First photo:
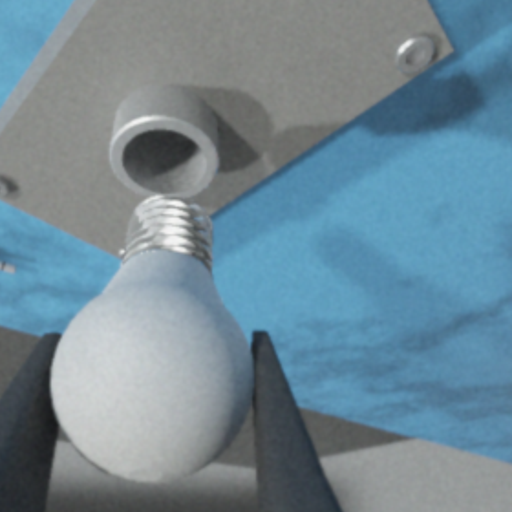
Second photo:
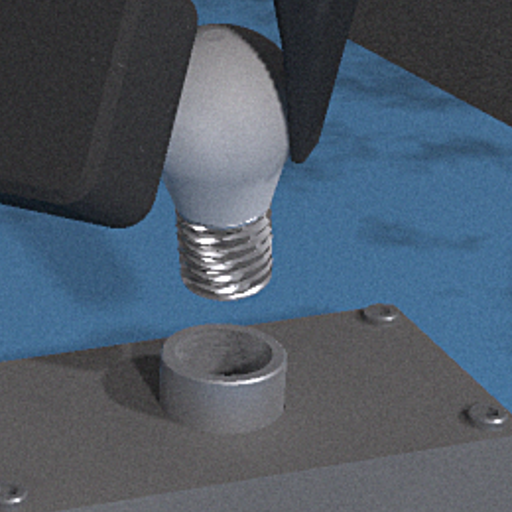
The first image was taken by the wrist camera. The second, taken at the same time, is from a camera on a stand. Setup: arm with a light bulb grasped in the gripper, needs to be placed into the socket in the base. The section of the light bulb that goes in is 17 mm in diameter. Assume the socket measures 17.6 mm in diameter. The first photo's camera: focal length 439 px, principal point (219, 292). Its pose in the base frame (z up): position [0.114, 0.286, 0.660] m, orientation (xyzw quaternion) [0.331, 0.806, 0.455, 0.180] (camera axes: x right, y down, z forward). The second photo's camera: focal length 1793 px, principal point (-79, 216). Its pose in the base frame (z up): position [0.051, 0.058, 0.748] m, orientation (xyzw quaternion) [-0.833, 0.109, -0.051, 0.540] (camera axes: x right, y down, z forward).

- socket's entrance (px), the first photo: (164, 164)
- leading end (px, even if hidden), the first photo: (171, 226)
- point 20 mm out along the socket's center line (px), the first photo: (158, 239)
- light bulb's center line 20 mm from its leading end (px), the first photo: (164, 299)
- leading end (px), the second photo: (226, 274)
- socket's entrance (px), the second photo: (223, 351)
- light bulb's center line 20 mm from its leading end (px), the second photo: (221, 183)
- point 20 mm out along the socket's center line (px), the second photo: (227, 252)
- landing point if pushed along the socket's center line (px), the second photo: (223, 339)
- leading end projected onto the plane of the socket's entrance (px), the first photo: (174, 179)
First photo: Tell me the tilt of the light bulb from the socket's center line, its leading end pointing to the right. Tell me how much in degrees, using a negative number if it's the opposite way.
1.9
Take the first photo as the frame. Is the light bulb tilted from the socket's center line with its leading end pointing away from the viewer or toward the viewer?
away
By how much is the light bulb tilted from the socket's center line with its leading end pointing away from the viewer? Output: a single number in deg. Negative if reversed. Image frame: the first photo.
11.9
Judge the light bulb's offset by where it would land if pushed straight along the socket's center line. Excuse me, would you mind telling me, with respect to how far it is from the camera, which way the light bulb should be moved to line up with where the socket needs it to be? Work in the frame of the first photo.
Nearer the camera
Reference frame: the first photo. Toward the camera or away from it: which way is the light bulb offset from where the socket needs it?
Away
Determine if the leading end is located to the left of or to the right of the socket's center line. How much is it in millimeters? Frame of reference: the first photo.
2 mm right
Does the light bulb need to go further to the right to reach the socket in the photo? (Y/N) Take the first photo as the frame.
N
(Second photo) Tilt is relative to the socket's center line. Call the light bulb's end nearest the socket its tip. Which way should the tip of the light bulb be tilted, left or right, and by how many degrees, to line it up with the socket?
Left, 4.1 degrees
